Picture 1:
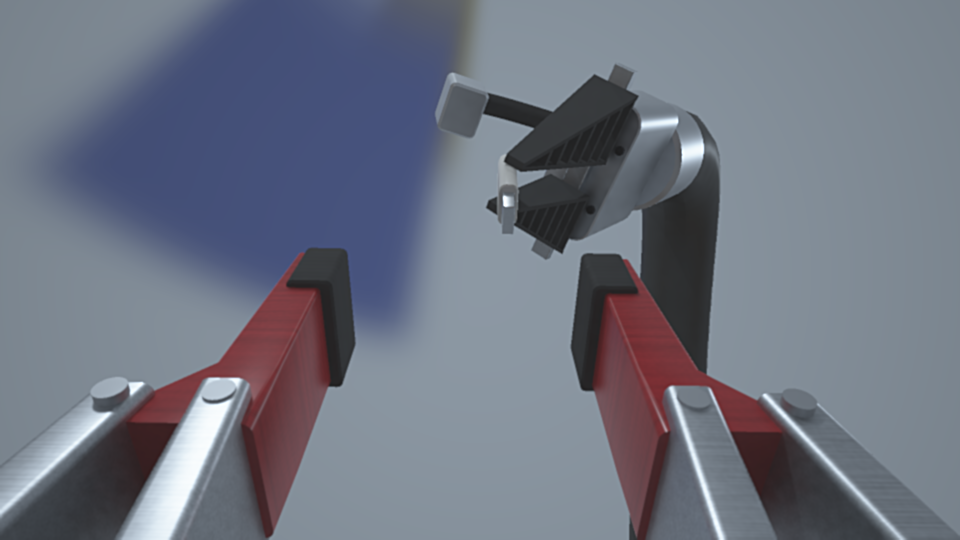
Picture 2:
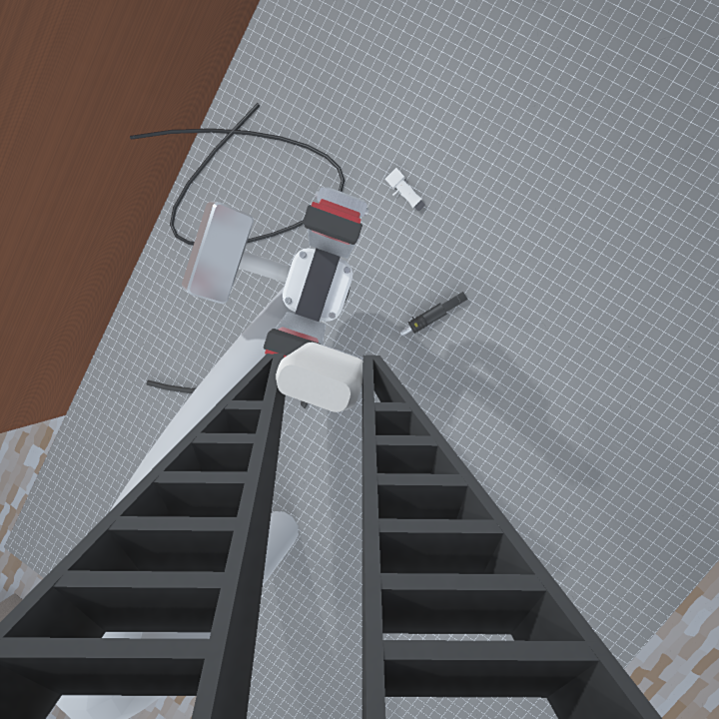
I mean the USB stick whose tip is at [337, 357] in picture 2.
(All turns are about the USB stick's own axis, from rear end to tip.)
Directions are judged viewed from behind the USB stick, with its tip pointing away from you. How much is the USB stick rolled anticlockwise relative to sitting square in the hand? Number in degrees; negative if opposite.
-18.3
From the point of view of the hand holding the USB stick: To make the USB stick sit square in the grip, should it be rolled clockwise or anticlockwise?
anticlockwise
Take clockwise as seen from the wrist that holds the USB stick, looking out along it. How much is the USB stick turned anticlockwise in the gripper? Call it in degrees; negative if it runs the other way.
-18.3
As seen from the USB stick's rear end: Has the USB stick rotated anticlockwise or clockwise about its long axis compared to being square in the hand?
clockwise
